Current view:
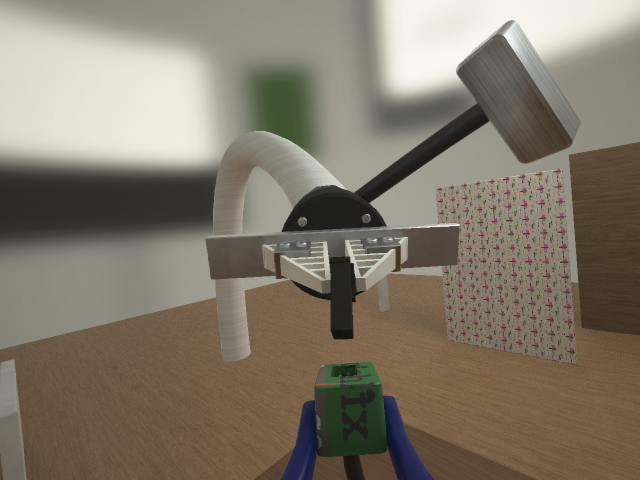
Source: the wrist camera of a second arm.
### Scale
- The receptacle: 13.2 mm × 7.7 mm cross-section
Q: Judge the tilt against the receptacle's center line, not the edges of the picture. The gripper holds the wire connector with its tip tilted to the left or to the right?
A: The tip is tilted to the left.
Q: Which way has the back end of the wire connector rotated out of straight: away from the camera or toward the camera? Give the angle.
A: Away from the camera, 21°
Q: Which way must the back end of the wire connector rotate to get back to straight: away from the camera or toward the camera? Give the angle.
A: Toward the camera, 21°
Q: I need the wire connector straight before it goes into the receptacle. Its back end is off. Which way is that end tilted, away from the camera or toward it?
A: Away from the camera.
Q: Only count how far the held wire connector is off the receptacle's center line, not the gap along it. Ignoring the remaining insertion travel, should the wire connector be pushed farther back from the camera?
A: No.
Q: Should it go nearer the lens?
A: Yes
